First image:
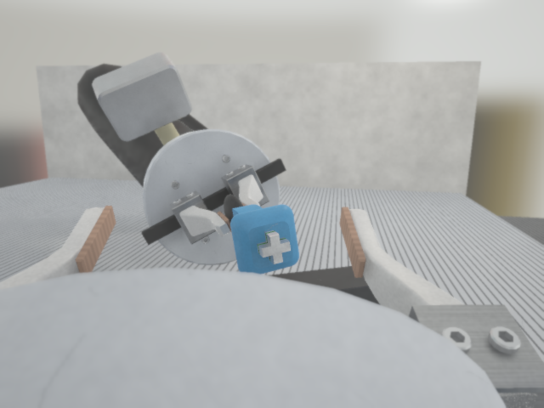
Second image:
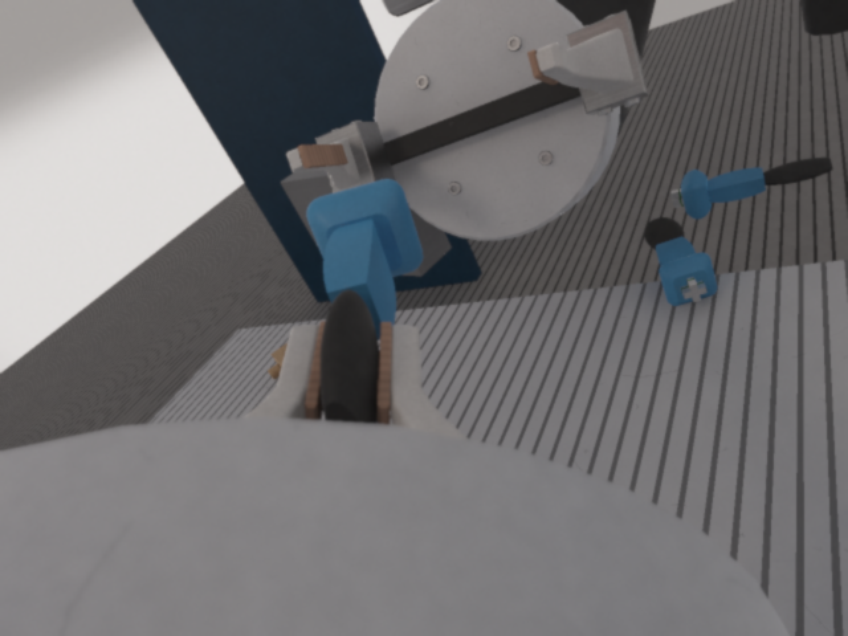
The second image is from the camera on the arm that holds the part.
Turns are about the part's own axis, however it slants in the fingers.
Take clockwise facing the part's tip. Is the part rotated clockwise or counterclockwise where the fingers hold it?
Clockwise
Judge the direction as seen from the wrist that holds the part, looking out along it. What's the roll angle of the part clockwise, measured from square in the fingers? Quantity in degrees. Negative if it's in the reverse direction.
-17
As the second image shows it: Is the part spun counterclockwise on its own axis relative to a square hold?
Yes
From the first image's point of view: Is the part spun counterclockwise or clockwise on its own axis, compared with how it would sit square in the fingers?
Clockwise
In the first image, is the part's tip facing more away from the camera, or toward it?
Toward
